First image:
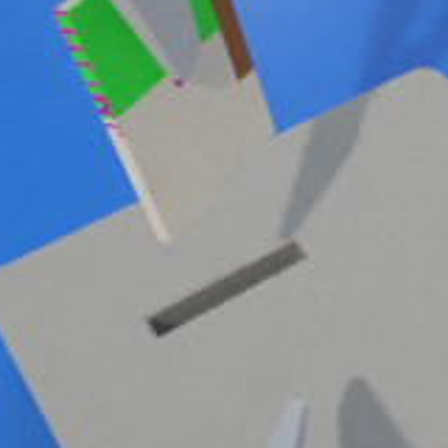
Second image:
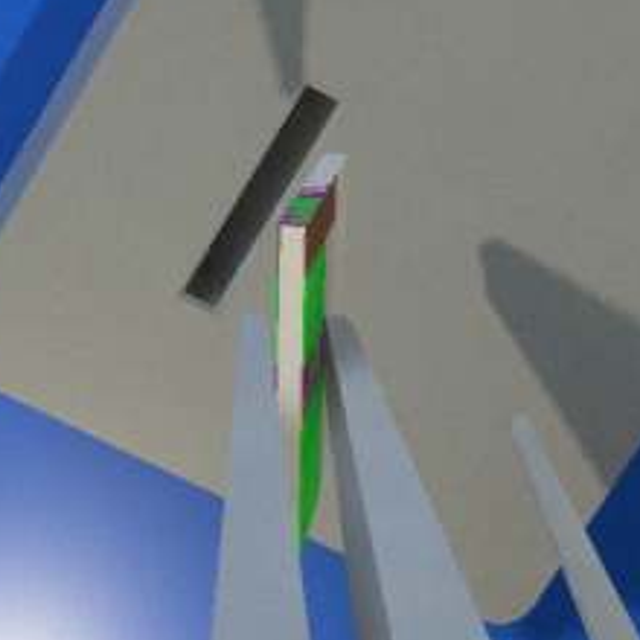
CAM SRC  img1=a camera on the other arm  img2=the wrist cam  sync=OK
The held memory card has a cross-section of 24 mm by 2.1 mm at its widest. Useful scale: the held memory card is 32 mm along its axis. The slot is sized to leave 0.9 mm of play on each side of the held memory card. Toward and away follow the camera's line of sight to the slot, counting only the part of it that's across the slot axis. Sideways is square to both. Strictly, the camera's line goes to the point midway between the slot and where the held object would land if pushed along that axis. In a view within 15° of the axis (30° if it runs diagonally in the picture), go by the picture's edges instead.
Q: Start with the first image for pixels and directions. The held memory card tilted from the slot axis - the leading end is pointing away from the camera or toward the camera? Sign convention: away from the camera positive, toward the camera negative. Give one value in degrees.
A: -18

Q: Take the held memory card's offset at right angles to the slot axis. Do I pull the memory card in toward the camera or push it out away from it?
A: Push it out away from the camera, 1 mm.

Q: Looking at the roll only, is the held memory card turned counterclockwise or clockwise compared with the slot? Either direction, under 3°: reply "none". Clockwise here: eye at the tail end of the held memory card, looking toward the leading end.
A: counterclockwise

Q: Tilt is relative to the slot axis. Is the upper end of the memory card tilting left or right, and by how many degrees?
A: Left, 7 degrees

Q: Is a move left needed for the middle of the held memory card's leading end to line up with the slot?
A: yes

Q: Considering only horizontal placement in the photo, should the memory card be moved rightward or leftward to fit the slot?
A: It should be moved leftward.

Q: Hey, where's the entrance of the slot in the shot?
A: [228, 285]

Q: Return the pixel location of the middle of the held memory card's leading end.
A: [220, 184]

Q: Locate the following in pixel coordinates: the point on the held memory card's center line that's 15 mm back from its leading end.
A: [183, 87]

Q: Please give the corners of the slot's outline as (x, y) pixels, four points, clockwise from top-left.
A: [145, 316], [295, 238], [308, 255], [157, 336]

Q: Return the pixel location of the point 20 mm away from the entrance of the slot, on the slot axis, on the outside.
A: [209, 207]

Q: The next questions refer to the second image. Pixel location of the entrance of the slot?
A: [261, 199]

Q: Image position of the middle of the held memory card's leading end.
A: [333, 286]

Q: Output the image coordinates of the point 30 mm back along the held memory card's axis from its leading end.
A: [292, 383]

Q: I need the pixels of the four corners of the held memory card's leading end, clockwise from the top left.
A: [324, 153], [348, 154], [341, 417], [318, 416]

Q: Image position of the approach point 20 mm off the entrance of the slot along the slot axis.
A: [293, 268]

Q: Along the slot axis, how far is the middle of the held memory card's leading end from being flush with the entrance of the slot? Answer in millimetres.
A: 26 mm

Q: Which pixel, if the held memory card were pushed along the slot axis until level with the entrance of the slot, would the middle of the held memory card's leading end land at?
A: [284, 194]

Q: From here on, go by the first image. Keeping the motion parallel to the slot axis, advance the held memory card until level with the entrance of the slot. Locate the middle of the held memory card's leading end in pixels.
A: [244, 288]

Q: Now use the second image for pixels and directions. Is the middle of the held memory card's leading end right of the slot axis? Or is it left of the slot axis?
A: right

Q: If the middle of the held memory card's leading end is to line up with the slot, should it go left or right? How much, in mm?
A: left, 2 mm
